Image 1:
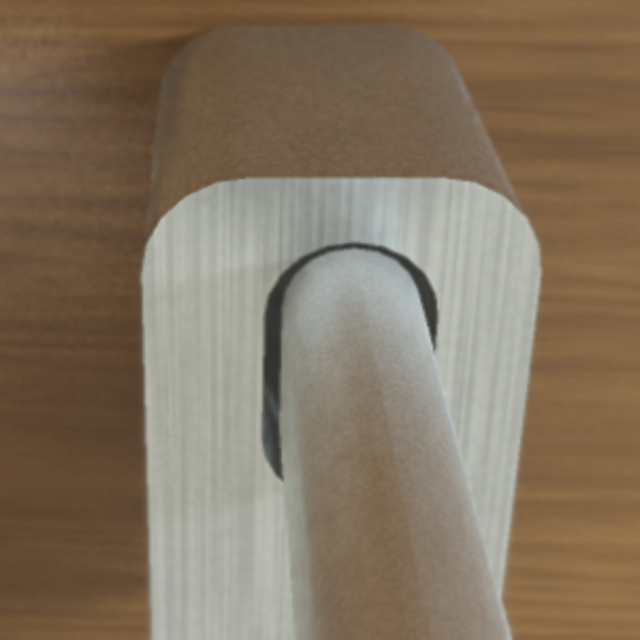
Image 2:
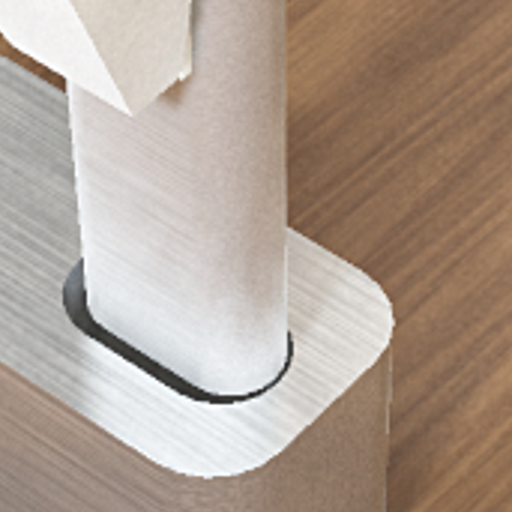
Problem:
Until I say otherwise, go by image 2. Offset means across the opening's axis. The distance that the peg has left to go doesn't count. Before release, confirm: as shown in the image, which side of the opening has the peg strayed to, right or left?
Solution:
Right

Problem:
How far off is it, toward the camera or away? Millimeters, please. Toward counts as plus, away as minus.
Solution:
+1 mm

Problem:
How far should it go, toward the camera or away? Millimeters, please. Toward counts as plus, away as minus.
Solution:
-1 mm

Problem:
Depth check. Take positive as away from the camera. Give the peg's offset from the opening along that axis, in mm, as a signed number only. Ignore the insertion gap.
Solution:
-1
